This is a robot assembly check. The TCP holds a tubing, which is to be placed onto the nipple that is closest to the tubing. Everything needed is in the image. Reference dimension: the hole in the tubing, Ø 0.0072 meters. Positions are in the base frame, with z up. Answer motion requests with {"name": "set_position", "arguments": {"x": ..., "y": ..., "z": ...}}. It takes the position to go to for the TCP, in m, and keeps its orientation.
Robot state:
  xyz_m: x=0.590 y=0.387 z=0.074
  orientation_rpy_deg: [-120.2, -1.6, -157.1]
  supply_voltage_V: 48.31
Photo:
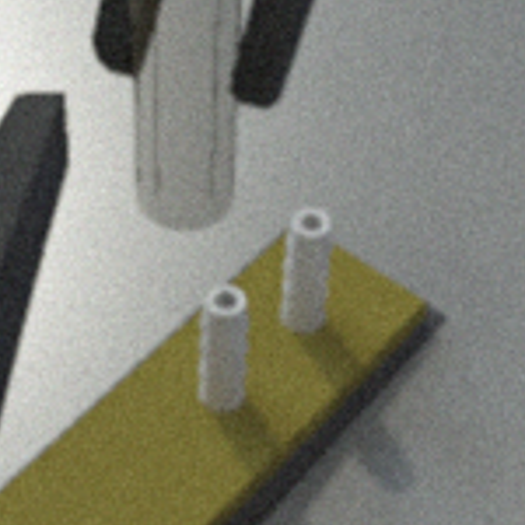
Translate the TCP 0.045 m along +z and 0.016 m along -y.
{"name": "set_position", "arguments": {"x": 0.590, "y": 0.371, "z": 0.119}}
